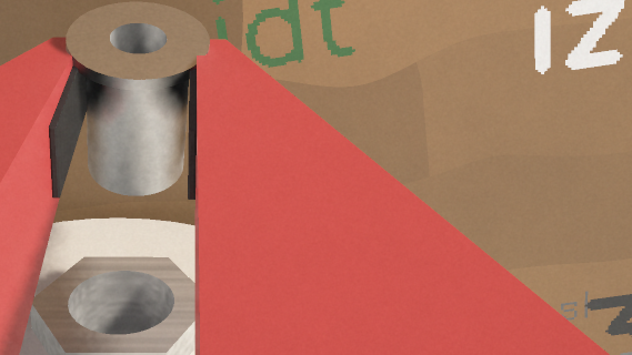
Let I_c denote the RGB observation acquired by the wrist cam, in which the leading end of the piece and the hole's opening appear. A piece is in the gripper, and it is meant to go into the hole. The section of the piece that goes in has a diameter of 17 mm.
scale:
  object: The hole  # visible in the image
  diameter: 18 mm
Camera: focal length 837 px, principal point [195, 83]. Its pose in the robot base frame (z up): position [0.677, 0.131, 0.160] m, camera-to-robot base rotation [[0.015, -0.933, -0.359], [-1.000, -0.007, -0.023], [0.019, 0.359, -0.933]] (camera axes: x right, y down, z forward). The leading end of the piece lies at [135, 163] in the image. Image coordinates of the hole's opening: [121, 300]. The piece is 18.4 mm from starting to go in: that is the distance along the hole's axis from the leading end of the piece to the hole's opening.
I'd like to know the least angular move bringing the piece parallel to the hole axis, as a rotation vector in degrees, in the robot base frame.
[0, 15, 2]
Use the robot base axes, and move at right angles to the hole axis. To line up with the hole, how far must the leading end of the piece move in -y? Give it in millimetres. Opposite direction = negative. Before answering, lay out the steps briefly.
Move right ≈ -2.9 mm, along [0.00, -1.00, -0.06]
Move away from the camera ≈ -15.2 mm, along [0.00, 0.06, -1.00]
y: -2.9 × -1.0 + -15.2 × 0.06 = 2.0 mm
So: -2.0
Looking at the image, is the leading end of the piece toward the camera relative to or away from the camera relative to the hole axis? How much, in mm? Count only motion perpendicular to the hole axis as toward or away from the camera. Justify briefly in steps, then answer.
Tip at [135, 163], hole at [121, 300]
Gap along the axis ≈ 18.4 mm
Pushed straight in, it lands at [137, 251]
Its miss has a component of 48.7 px away from the camera
Scale that way ≈ 3.21 px/mm
Offset = 48.7 / 3.21 = 15.2 mm
So: 15.2 mm away
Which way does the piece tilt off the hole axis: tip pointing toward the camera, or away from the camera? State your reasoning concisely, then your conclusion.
If it were straight, the piece would be seen about 64° from end-on
It's seen about 49° from end-on
Its tail end leans 64 - 49 = 15° toward the camera, so its tip points away from the camera
So: away
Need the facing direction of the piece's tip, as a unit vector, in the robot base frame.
[-0.97, 0.04, -0.25]
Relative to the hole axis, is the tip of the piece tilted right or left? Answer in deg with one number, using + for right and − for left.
-1
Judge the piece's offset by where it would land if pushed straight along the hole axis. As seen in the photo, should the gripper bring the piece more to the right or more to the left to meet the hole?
It should bring it more to the left.
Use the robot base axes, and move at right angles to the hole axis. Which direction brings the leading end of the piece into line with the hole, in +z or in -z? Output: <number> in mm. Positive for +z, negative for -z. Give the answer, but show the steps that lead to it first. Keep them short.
Move right ≈ -2.9 mm, along [0.00, -1.00, -0.06]
Move away from the camera ≈ -15.2 mm, along [0.00, 0.06, -1.00]
z: -2.9 × -0.06 + -15.2 × -1.0 = 15.4 mm
So: 15.4
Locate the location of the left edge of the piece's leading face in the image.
[88, 163]
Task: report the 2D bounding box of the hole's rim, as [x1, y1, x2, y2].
[68, 270, 174, 334]
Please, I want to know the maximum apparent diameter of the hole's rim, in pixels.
106
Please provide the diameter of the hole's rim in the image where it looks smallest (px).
63
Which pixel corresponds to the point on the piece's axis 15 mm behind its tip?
[137, 95]
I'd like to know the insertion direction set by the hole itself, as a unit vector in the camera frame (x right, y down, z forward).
[-0.01, 0.93, 0.36]
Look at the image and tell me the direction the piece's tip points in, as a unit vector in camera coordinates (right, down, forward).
[-0.06, 0.81, 0.58]
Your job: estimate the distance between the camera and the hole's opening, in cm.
14.7 cm
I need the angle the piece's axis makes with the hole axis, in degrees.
15
